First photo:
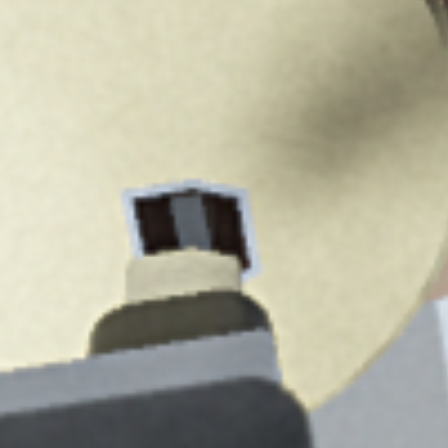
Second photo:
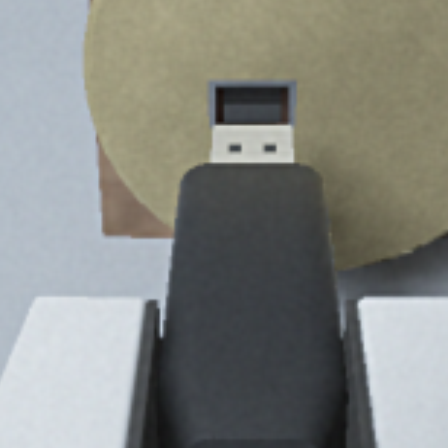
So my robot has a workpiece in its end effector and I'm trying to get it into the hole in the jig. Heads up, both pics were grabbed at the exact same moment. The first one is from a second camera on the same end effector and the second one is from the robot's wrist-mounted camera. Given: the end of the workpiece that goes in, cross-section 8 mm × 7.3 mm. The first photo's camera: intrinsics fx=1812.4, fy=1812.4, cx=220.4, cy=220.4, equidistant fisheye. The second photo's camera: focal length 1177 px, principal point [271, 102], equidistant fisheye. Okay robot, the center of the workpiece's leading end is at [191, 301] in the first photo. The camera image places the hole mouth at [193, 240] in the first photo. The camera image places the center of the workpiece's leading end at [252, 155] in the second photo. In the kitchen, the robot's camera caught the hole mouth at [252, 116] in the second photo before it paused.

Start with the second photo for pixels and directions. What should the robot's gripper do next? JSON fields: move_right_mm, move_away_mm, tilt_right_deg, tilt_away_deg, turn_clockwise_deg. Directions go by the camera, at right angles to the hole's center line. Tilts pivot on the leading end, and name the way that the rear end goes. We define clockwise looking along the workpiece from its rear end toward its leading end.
{"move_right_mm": 0.0, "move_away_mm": 0.1, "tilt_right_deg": 0, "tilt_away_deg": 0, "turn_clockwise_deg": 0}
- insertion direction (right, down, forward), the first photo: [-0.01, -0.42, 0.91]
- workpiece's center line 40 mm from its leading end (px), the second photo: [252, 399]
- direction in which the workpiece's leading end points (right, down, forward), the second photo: [-0.01, -0.42, 0.91]
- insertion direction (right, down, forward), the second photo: [-0.01, -0.42, 0.91]
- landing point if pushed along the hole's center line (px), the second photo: [252, 115]
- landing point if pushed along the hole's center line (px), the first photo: [192, 240]
